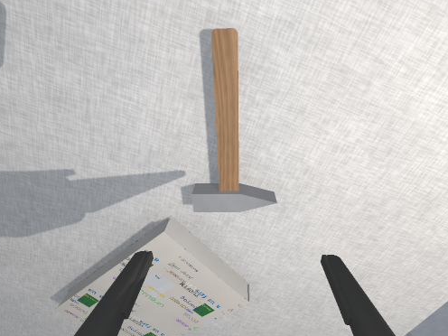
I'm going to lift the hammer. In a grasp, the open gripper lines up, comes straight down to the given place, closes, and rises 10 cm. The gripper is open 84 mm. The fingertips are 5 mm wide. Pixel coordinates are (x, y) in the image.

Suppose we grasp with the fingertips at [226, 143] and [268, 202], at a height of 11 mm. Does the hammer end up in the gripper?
No
